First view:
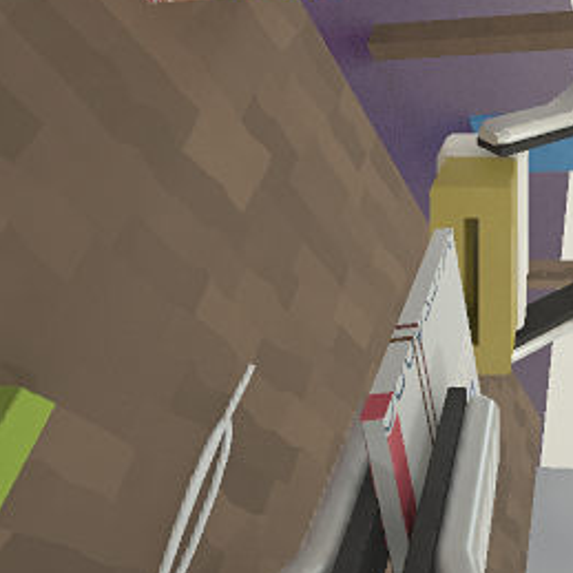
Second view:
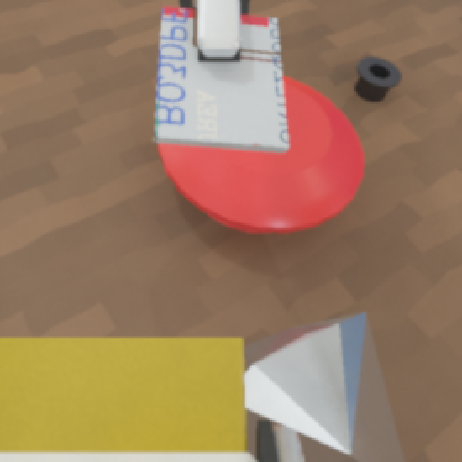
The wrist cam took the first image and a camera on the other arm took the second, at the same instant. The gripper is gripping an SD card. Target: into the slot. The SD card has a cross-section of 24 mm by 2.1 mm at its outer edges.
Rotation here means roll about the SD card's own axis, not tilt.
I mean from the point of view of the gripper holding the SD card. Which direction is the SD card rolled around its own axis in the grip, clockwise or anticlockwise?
Anticlockwise
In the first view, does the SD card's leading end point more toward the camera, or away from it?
Away
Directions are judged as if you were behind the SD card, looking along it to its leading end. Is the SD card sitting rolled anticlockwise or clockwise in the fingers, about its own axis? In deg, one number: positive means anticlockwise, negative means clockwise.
9
